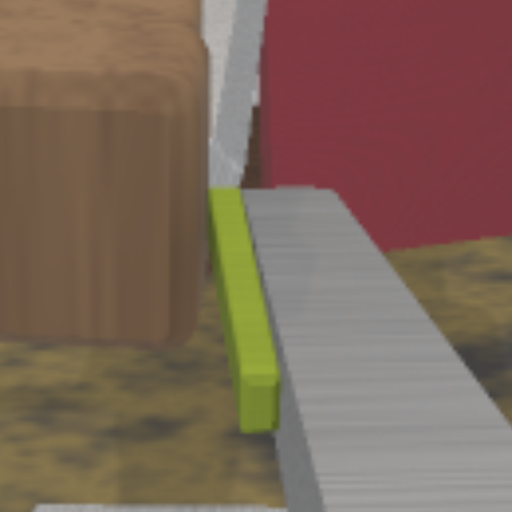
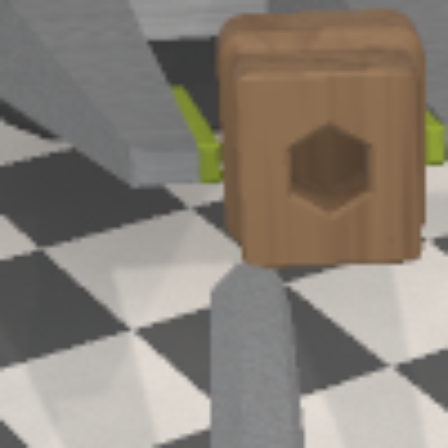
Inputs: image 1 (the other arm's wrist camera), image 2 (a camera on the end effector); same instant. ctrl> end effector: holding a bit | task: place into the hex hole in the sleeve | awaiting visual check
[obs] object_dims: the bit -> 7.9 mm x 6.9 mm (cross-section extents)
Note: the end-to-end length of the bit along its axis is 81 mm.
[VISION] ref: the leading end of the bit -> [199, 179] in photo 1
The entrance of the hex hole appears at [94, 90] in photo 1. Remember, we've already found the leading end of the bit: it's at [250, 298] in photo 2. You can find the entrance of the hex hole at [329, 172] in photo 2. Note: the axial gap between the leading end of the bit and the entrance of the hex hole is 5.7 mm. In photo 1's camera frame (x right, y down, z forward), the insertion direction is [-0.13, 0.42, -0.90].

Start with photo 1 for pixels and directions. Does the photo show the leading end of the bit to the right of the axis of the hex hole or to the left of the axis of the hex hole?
Right

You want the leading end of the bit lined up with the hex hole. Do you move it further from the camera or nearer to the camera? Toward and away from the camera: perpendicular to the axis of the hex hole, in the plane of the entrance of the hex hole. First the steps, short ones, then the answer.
Photo 1: leading end at [199, 179], hex hole at [94, 90]
Photo 2: leading end at [250, 298], hex hole at [329, 172]
Let g be the gap along the axis, d the offset away from photo 1's camera, and s the offset to the right in photo 1
s ≈ 10.5 mm
In photo 1 it looks -4.5 mm out along the axis: 0.42 g - 0.91 d + 0.07 s = -4.5
In photo 2 it looks 10.4 mm out along the axis: 0.26 g + 0.96 d + 0.07 s = 10.4
Solving: g = 5.9 mm, d = 8.5 mm
So: Nearer

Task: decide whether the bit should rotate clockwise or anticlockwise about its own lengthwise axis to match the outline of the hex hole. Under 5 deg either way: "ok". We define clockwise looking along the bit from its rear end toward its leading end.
Clockwise
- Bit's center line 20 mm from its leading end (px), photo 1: [215, 90]
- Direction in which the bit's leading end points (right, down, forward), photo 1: [-0.13, 0.41, -0.90]
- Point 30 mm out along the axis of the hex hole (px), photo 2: [347, 265]
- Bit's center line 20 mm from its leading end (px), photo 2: [254, 372]
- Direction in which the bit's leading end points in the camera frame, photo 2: [-0.07, -0.43, 0.90]
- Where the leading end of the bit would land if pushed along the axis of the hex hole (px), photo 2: [249, 280]
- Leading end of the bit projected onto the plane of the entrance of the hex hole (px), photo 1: [194, 209]

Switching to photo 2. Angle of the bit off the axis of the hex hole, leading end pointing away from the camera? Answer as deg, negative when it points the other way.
0

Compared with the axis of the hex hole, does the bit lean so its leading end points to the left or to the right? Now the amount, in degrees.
0 deg
